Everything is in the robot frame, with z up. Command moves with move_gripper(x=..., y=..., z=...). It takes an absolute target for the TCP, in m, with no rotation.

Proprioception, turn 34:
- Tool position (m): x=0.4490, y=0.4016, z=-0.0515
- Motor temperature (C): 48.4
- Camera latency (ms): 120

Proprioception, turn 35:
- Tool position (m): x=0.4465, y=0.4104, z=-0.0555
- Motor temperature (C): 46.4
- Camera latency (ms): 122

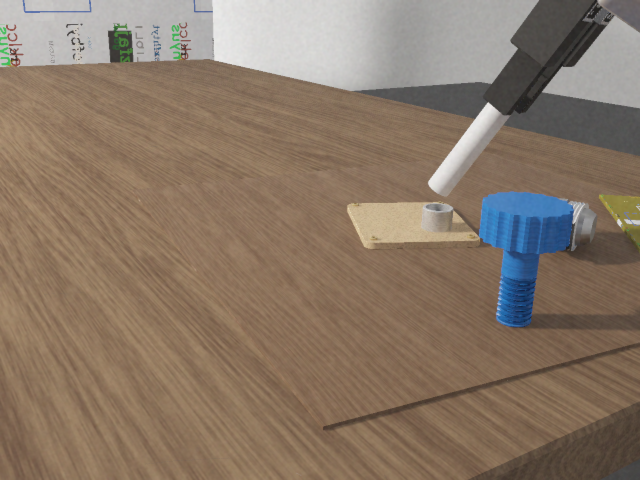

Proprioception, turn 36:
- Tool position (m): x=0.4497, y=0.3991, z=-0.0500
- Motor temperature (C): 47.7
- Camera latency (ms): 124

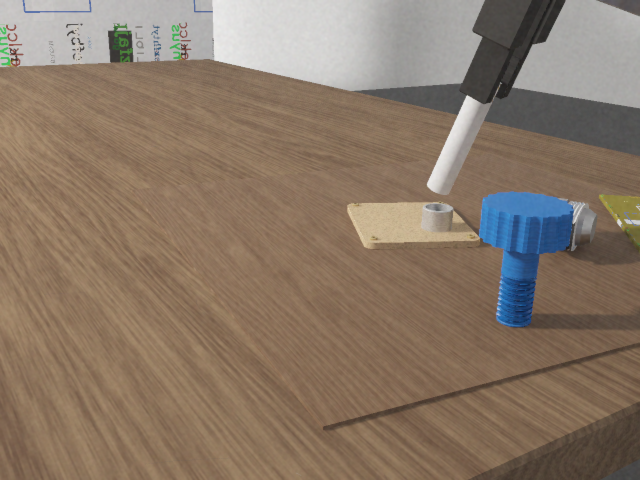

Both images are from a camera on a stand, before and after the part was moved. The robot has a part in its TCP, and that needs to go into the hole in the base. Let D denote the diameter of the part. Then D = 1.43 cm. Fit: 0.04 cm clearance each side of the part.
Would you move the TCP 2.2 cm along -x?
move_gripper(x=0.4277, y=0.3991, z=-0.0500)
